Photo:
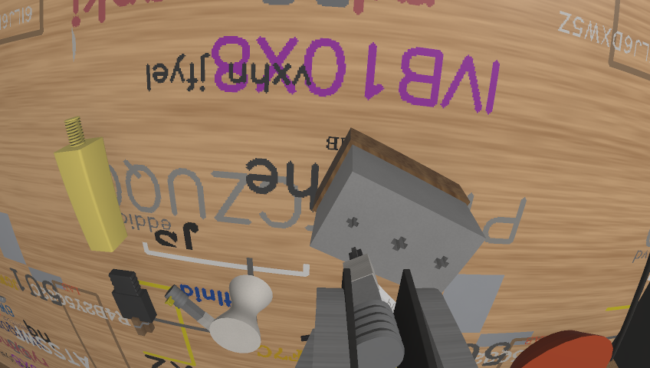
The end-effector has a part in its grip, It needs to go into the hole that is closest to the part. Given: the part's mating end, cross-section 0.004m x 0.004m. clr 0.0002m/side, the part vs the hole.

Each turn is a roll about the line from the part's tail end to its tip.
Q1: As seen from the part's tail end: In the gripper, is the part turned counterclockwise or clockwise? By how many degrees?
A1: counterclockwise, 24.7°
